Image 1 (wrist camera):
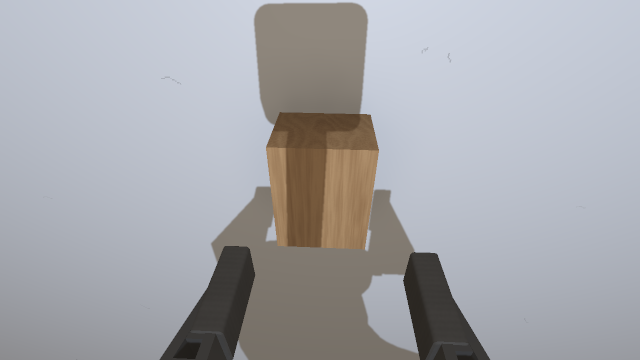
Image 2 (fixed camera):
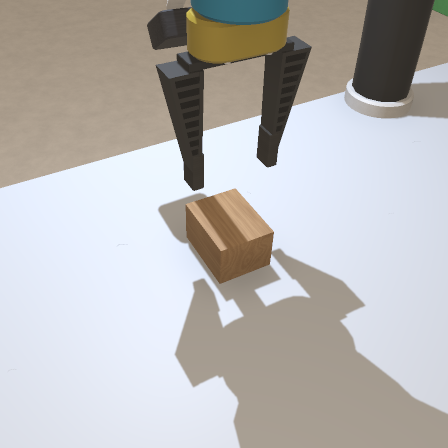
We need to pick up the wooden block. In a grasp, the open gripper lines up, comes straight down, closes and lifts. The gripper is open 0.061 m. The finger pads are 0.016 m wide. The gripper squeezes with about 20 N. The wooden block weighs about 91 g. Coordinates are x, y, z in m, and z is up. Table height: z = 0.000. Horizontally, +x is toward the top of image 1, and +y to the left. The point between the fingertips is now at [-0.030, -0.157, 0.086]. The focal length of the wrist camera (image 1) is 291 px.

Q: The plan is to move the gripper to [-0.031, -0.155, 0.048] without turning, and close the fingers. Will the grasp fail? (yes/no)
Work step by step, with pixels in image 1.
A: Open fingertips: [266, 202] and [387, 205]
Their height above the table: 0.048 m
Way in: clear.
Between the pads: nothing. They close 0.007 m short of it.
Answer: yes

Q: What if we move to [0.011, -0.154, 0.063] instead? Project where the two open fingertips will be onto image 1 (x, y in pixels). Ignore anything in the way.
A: [242, 142] and [403, 145]

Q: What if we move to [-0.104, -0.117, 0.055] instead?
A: [217, 294] and [312, 297]
